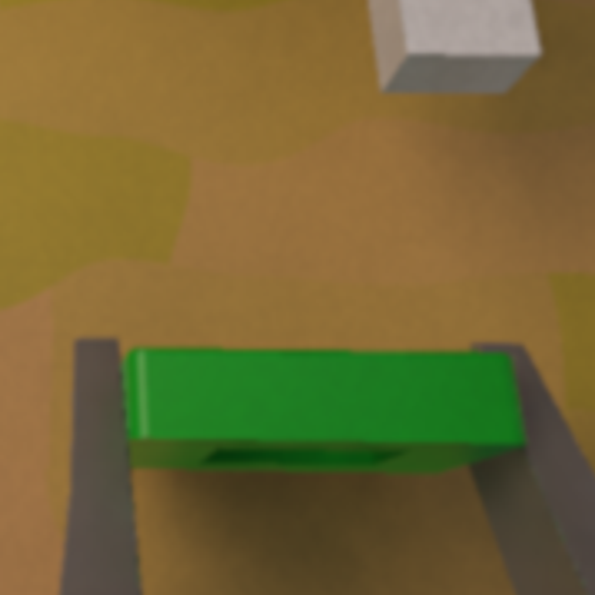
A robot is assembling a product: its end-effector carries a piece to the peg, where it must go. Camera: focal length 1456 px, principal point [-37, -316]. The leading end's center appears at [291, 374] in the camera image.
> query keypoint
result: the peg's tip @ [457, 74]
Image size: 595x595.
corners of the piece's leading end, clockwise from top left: [126, 346], [516, 351], [427, 397], [109, 392]
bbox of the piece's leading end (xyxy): [109, 346, 516, 397]
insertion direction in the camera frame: [0.02, -0.85, 0.53]
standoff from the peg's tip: 19.1 mm
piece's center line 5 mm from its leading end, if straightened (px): [298, 450]
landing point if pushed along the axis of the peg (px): [267, 115]
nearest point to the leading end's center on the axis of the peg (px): [504, 354]
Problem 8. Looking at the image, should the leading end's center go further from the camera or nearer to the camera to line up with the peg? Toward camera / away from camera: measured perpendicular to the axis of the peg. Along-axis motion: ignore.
nearer
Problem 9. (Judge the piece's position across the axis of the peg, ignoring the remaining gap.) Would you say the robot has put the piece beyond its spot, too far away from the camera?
Yes
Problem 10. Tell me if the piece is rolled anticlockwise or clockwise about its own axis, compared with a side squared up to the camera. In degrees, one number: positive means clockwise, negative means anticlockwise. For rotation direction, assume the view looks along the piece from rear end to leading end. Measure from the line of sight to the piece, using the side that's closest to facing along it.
9
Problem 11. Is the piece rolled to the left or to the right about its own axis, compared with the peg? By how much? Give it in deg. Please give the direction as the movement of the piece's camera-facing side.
0 degrees
